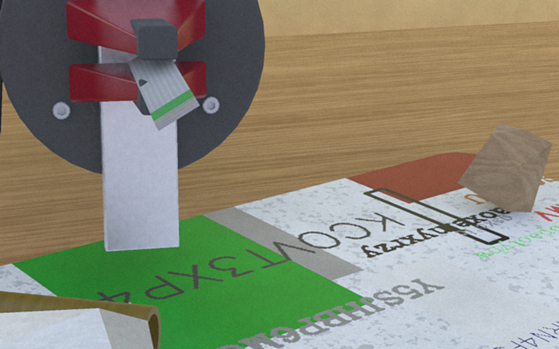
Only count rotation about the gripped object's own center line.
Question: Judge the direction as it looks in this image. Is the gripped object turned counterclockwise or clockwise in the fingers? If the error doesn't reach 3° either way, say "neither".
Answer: Counterclockwise
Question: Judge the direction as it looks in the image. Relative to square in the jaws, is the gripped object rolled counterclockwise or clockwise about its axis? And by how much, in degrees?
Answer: Counterclockwise, 31°
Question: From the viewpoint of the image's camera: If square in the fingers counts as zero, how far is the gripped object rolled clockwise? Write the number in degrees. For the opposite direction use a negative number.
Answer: -31
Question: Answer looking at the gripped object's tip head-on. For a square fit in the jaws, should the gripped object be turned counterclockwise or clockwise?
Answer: Clockwise
